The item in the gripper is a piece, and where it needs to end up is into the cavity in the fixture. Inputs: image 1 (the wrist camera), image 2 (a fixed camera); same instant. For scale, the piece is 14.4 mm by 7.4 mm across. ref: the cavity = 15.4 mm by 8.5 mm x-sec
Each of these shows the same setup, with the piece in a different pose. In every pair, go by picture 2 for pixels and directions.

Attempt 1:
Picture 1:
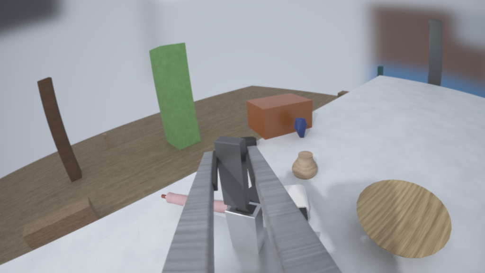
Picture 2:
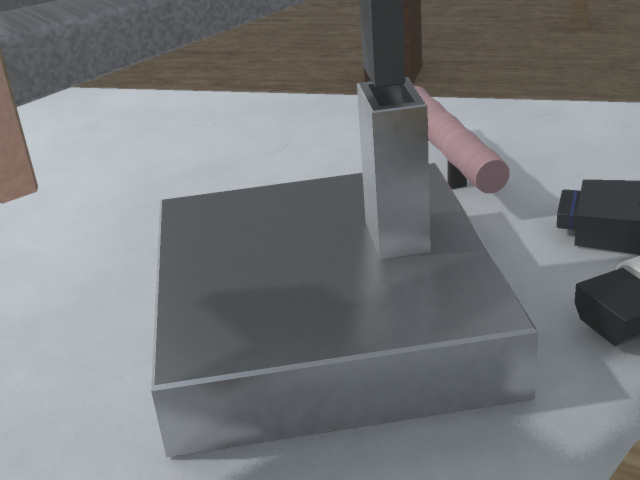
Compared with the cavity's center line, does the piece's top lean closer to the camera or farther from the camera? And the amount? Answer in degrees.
2 deg closer

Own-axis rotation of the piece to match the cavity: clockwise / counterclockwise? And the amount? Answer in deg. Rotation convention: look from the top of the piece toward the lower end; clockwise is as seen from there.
1 deg clockwise

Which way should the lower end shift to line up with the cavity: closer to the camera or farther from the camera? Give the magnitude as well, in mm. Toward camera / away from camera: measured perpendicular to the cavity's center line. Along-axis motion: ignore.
3.4 mm closer

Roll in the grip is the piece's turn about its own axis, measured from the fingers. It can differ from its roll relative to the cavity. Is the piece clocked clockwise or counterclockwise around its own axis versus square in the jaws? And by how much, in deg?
28 deg clockwise
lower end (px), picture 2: [383, 76]
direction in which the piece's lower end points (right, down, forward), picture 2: [0.08, 0.85, 0.52]
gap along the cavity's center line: 3.2 mm

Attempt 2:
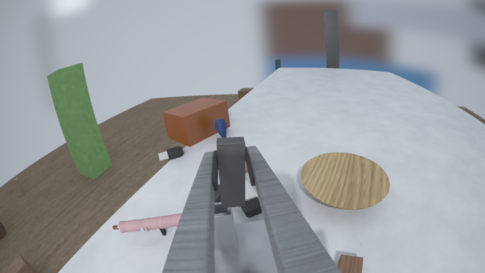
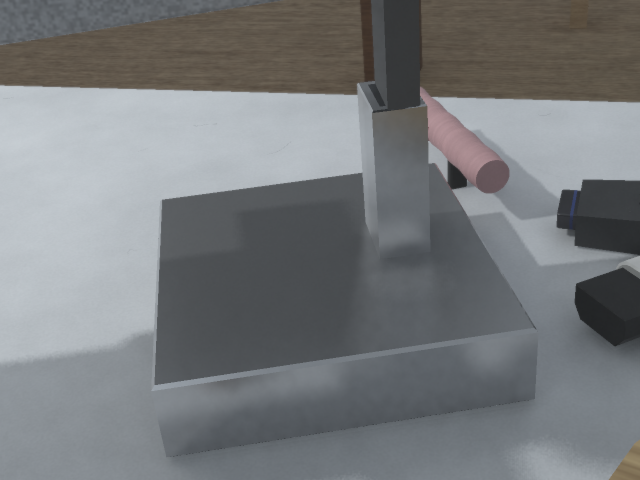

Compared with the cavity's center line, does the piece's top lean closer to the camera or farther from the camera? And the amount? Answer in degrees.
5 deg closer

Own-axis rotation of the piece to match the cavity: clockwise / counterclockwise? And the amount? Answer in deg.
0 deg

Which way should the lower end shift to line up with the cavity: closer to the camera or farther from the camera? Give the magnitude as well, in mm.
12.0 mm farther

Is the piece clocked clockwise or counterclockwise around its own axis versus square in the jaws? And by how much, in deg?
0 deg
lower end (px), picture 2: [397, 95]
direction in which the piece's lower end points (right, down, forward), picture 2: [0.08, 0.81, 0.58]
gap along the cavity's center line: 3.9 mm

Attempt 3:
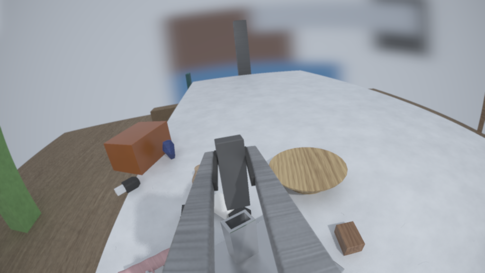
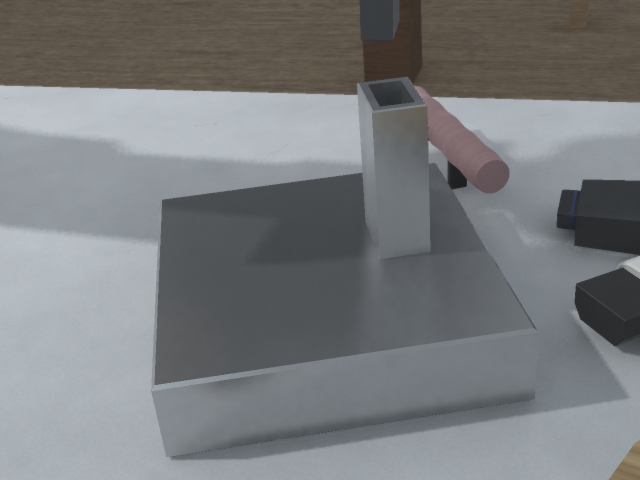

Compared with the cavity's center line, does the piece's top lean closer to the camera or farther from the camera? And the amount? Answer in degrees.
1 deg closer

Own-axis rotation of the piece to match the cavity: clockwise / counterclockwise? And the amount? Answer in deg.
18 deg counterclockwise

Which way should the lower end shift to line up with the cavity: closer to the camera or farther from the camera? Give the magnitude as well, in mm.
1.0 mm farther

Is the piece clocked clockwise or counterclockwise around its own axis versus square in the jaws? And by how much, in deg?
8 deg counterclockwise
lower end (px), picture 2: [380, 31]
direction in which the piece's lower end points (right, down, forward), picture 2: [0.05, 0.85, 0.52]
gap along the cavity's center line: 15.7 mm
